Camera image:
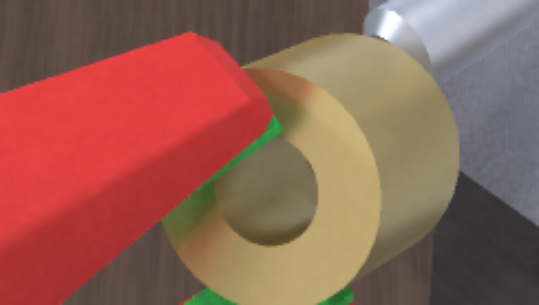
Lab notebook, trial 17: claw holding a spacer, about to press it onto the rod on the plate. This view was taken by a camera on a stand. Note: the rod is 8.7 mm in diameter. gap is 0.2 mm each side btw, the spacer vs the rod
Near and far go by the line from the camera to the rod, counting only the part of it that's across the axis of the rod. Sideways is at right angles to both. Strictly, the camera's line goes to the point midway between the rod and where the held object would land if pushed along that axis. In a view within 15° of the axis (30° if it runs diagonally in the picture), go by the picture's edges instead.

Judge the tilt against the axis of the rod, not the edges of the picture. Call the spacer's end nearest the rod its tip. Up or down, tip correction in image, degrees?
Up 3.1°

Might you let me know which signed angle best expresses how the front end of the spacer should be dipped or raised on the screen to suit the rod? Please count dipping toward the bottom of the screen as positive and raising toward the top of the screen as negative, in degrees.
-3.1°

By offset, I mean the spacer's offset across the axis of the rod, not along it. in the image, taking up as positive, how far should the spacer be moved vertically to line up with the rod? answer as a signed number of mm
+5 mm

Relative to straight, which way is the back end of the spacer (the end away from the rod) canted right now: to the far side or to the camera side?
Camera side

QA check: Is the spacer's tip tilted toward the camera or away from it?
The tip is tilted 34.5° away from the camera.
